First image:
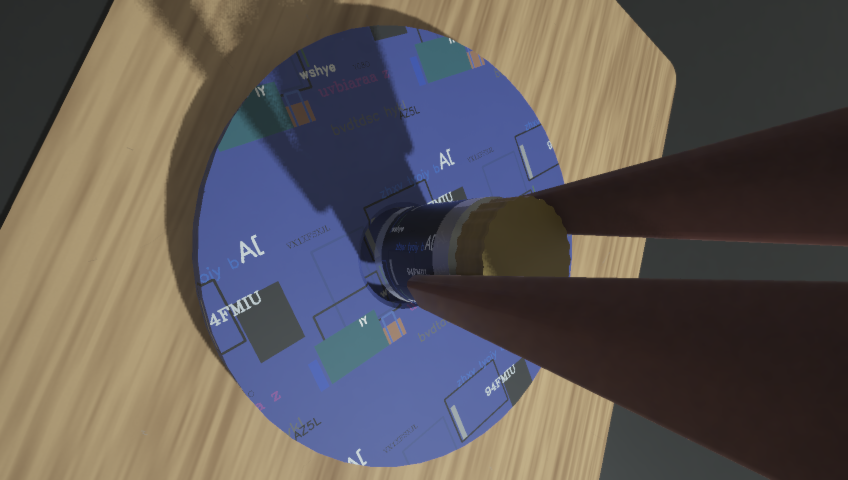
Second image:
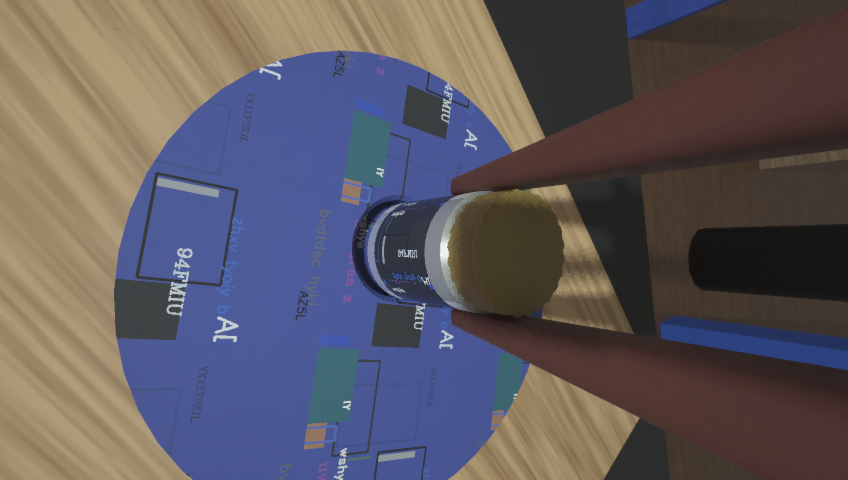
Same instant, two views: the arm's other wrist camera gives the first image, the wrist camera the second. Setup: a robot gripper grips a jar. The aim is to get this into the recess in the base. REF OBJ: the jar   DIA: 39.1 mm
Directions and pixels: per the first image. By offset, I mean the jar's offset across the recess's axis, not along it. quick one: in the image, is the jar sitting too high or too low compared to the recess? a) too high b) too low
a

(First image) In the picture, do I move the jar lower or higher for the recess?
Move it lower in the picture.
